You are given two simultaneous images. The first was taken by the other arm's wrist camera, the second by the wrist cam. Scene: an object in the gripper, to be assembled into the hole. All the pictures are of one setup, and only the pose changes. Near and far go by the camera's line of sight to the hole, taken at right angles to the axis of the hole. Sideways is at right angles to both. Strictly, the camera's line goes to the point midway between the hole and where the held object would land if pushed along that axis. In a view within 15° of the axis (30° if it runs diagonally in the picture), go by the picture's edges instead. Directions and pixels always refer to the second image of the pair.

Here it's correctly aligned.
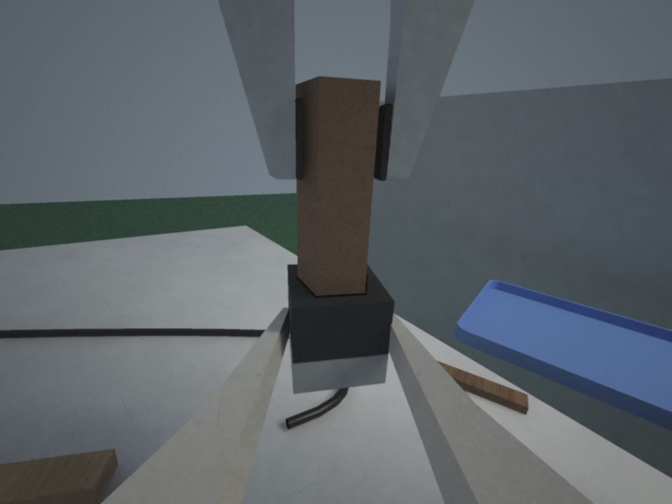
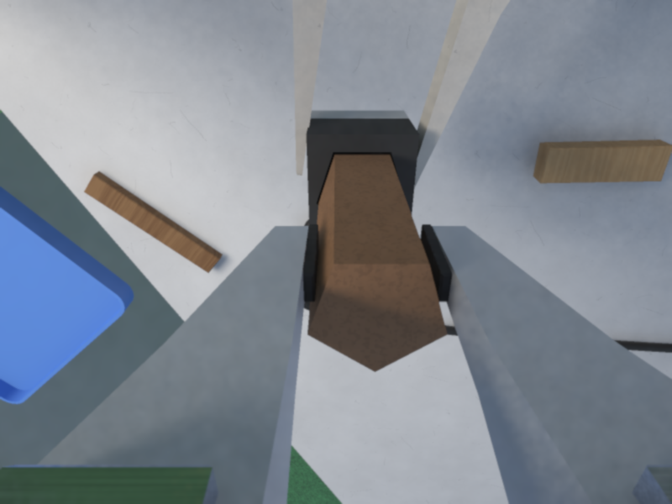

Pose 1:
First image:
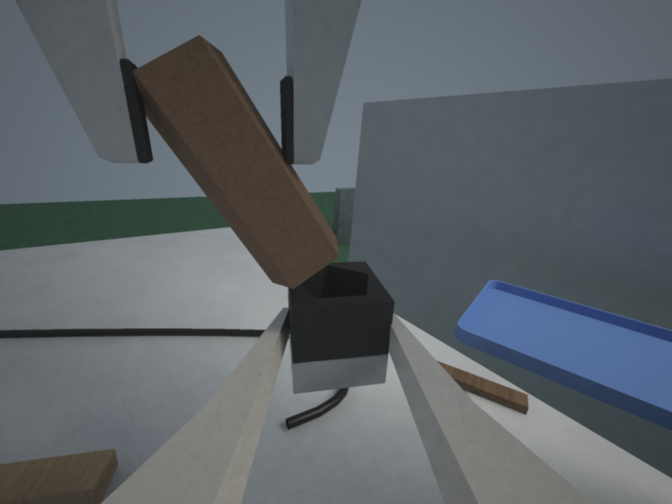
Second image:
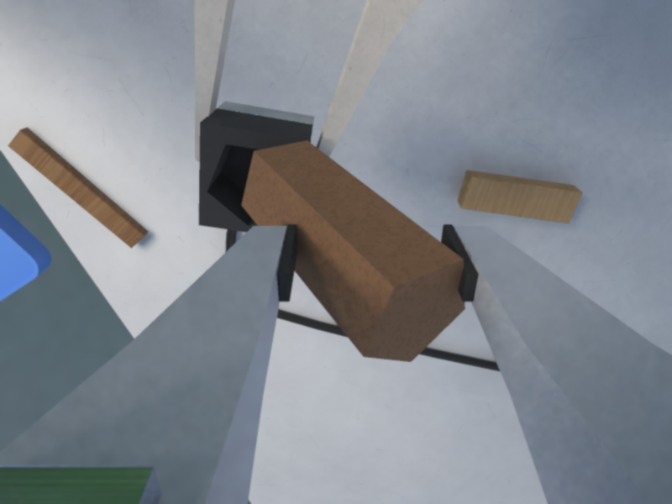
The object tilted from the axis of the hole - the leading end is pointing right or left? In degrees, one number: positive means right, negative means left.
-31.6

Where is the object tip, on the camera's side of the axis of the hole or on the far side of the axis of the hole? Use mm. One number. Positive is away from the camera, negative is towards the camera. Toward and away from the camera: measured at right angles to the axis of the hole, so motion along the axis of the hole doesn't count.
-9.0

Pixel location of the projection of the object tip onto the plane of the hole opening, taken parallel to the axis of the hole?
(286, 170)
